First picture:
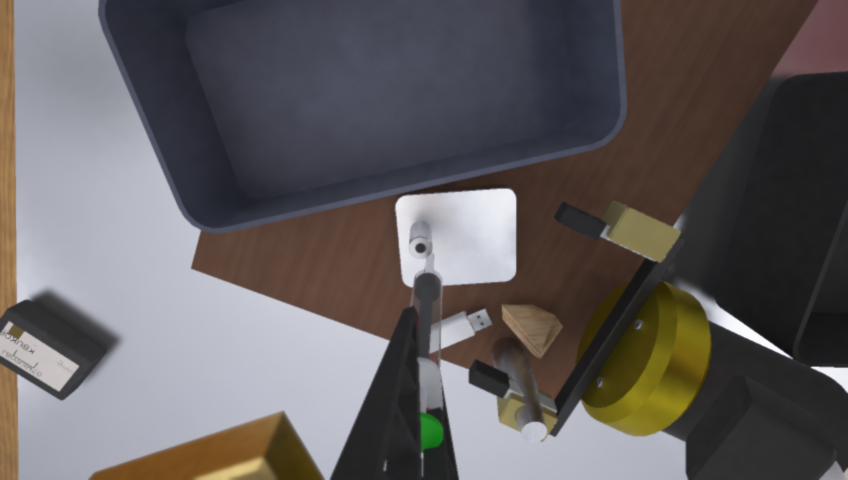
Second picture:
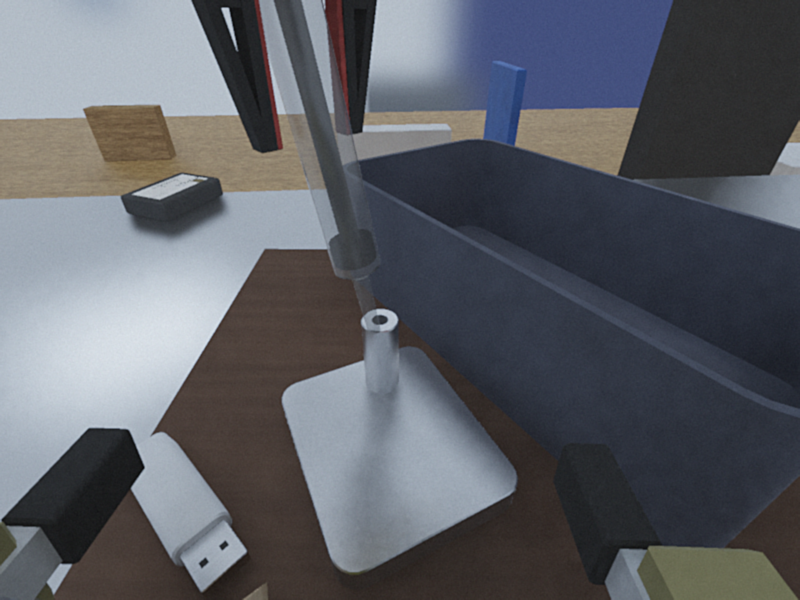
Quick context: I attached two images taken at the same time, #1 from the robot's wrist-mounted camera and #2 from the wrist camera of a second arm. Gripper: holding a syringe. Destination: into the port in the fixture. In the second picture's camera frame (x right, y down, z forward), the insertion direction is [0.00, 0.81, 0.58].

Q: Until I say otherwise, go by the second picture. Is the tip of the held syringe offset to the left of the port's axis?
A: yes
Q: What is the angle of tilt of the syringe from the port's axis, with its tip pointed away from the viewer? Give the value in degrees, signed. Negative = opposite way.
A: -0.7
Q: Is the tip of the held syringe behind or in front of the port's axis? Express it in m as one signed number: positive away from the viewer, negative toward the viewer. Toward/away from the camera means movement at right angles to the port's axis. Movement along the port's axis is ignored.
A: -0.006
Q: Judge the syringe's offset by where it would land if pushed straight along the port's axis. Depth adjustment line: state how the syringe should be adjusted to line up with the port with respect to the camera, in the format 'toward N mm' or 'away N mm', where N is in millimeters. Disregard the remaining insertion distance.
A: away 6 mm
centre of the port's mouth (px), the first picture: (420,248)
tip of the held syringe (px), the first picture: (430,255)
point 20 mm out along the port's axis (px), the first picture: (420,263)
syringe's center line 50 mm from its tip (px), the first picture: (425,319)
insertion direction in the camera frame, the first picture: [0.00, -0.32, 0.95]
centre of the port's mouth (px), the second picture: (379,319)
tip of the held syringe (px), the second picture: (374,330)
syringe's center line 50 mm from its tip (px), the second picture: (331,167)
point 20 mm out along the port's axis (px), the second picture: (377,265)
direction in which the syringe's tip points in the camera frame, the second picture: [0.16, 0.80, 0.57]
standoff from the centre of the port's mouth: 0.000 m
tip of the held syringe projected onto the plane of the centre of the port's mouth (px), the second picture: (374,331)
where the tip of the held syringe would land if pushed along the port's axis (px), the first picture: (430,254)
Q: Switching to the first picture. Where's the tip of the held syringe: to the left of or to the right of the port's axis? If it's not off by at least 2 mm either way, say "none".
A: right
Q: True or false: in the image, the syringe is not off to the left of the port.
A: True
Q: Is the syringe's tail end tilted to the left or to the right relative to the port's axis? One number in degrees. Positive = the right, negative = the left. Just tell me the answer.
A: -3.8
